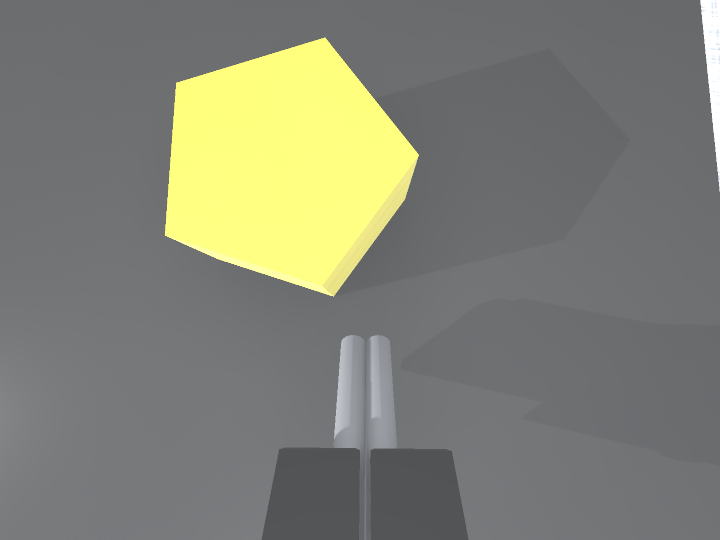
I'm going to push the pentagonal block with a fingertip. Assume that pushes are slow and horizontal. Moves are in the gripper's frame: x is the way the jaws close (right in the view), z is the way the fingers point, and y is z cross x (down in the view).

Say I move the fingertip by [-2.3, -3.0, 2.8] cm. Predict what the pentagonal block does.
It slides, and turns clockwise by about 10° (seen from above).

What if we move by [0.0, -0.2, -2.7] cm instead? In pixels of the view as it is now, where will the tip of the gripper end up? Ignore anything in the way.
[365, 432]
